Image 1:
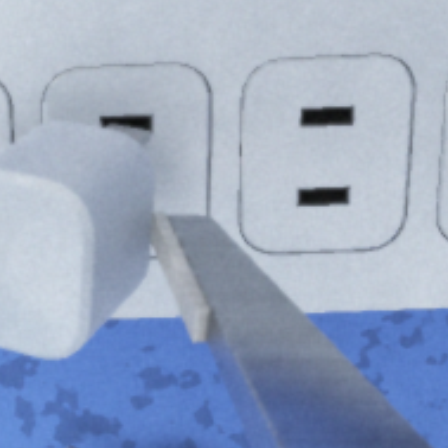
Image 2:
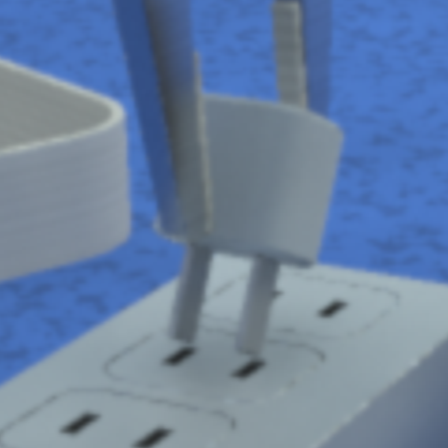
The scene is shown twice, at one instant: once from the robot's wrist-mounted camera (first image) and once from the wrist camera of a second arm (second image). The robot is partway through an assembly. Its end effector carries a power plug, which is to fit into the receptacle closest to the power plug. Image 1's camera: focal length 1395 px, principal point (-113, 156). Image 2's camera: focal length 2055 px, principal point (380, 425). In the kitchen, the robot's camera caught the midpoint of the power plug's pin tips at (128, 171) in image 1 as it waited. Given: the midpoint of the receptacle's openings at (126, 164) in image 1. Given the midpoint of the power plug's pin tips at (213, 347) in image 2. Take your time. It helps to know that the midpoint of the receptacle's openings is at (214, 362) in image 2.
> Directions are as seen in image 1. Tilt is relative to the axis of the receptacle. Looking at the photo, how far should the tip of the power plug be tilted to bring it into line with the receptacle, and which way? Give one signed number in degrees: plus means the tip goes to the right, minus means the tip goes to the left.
-26°
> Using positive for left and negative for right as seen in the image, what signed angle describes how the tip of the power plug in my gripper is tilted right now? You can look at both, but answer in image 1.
-26°
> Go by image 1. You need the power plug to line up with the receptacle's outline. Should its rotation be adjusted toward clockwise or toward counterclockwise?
It should be adjusted toward counterclockwise.
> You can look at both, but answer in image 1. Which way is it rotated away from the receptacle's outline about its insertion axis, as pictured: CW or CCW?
CW
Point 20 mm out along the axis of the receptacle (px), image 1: (142, 215)
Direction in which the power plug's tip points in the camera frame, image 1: [0.51, -0.31, 0.81]
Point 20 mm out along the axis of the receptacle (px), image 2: (209, 244)
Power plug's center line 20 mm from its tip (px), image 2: (239, 225)
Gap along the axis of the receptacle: 2.6 mm
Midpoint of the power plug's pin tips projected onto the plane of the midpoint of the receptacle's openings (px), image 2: (213, 362)
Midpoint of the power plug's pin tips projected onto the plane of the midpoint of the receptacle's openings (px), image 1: (126, 165)
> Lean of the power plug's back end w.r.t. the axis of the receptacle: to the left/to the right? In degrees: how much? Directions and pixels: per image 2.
14° right
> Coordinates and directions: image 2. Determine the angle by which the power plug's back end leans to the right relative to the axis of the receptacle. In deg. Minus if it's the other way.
+14
